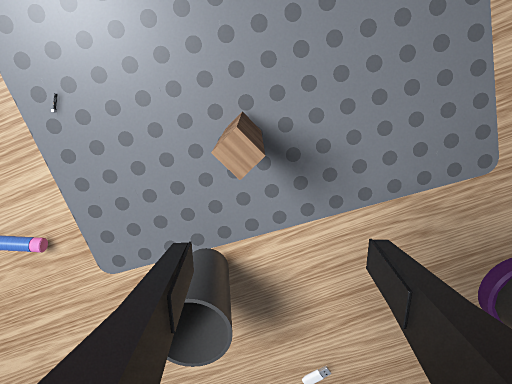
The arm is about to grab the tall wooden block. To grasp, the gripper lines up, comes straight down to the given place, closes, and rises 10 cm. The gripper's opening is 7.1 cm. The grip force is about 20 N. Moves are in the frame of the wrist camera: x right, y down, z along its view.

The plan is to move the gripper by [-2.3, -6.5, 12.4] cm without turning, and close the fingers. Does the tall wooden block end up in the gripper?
Yes
